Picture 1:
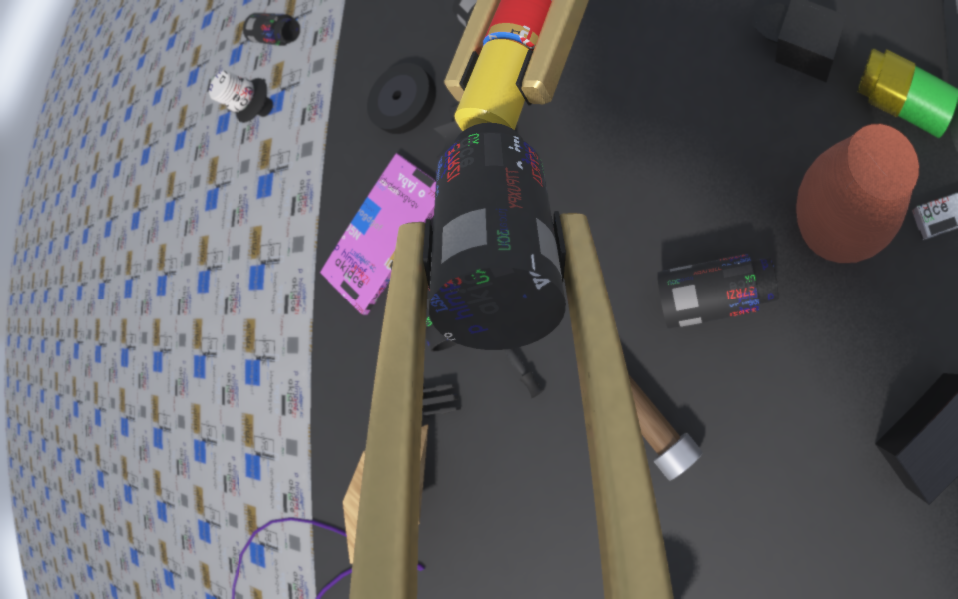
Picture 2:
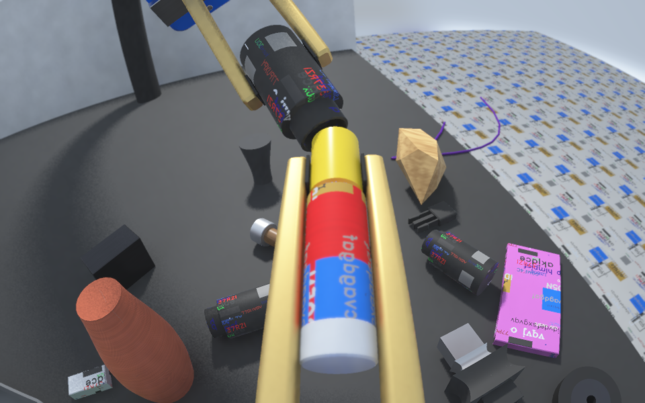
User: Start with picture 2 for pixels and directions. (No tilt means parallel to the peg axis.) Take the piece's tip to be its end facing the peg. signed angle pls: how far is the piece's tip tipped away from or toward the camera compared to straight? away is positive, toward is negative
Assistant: +19°

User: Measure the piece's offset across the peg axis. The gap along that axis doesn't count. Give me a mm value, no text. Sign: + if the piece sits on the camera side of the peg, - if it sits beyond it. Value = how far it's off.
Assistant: -2

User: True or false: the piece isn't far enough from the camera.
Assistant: False

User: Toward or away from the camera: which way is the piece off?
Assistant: Away from the camera

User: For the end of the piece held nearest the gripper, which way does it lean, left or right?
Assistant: left

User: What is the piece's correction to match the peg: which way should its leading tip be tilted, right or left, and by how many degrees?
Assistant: Left, 29 degrees

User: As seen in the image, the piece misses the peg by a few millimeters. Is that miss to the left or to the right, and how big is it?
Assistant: To the left, 4 mm
